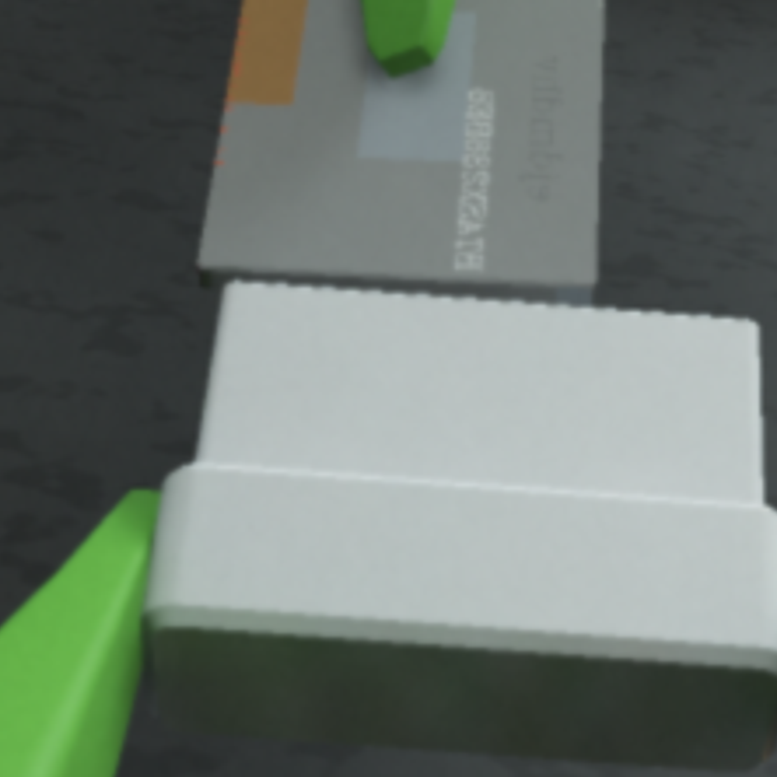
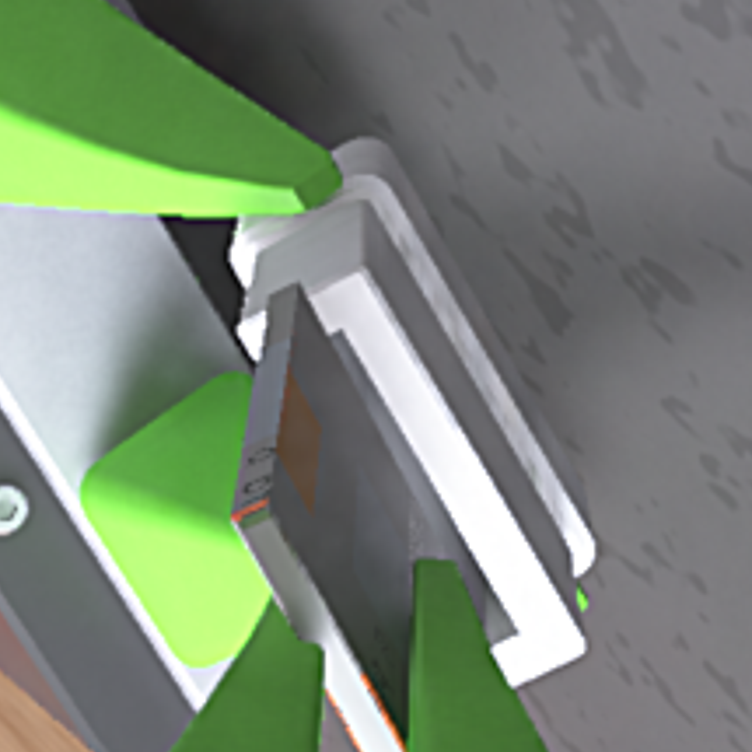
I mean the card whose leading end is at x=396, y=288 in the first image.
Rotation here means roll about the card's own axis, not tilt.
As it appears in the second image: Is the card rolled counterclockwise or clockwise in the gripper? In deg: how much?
counterclockwise, 30°
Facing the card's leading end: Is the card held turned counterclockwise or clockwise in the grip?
clockwise
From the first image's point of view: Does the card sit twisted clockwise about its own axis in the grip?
yes
